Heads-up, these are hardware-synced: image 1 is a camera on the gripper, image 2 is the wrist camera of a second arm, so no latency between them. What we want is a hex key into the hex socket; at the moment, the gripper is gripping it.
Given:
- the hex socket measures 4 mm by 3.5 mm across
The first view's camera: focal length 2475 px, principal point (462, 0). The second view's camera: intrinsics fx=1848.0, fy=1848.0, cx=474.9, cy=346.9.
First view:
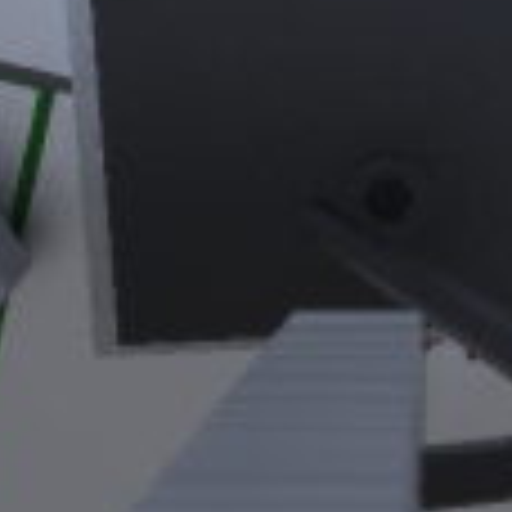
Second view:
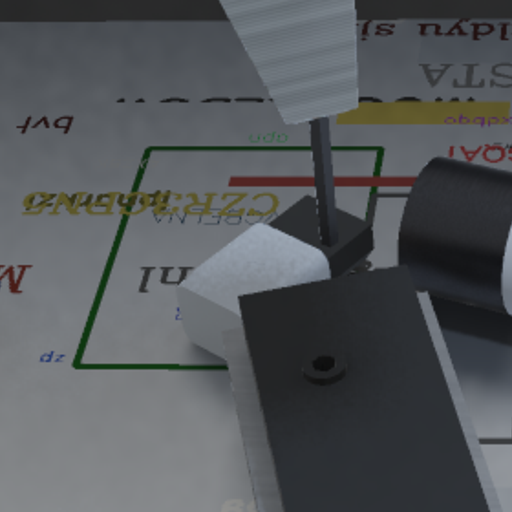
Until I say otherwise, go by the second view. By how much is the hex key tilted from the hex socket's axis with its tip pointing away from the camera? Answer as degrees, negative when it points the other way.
+22

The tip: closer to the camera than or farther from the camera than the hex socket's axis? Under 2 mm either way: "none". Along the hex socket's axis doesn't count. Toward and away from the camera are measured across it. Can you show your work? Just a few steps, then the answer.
The second view: tip at (329, 239), hex socket at (324, 363)
The first view: tip at (314, 216), hex socket at (388, 199)
Let g be the gap along the axis, d the offset away from the second view's camera, and s the offset to the right in the second view
s ≈ 3.4 mm
In the second view it looks 18.8 mm out along the axis: 0.74 g + 0.67 d - 0.01 s = 18.8
In the first view it looks -4.9 mm across the axis (right is positive): -0.99 d - 0.12 s = -4.9
Solving: g = 21.3 mm, d = 4.5 mm
=> Farther
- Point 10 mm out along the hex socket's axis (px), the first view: (384, 229)
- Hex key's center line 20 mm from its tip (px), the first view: (413, 282)
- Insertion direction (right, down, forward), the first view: [0.00, -0.14, 0.99]
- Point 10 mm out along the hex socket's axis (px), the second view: (317, 315)
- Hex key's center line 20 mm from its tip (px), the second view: (322, 169)
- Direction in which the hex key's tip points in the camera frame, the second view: [-0.03, 0.45, 0.89]
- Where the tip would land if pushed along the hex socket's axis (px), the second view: (342, 341)
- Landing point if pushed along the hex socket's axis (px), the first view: (332, 155)
